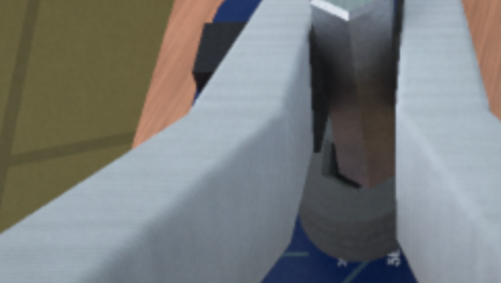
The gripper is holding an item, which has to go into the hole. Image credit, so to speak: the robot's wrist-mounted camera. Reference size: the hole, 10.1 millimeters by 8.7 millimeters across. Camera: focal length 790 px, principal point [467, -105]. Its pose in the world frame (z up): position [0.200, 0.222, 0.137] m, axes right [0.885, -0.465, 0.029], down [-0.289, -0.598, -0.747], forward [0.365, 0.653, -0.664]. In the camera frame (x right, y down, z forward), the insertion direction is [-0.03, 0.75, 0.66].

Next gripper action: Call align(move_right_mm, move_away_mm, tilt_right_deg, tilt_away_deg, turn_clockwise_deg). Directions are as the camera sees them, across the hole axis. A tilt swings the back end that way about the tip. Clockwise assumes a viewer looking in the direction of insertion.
align(-1.8, 5.2, 1, 1, -1)

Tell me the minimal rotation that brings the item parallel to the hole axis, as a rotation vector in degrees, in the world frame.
[-1, 1, 0]

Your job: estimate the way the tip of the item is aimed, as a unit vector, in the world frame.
[0.01, 0.02, -1.00]

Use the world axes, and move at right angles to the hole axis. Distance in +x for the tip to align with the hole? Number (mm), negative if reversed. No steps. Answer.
-0.2

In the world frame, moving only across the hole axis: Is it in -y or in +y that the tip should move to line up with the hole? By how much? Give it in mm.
5.5 mm +y
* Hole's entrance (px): [358, 154]
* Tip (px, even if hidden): [371, 158]
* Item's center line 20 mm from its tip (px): [362, 74]
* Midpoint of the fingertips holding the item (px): [365, 38]
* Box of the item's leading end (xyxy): [344, 132, 398, 185]
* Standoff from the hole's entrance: 7.3 mm
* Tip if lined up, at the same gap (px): [355, 127]
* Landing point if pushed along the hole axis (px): [374, 184]
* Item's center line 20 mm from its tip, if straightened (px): [363, 71]
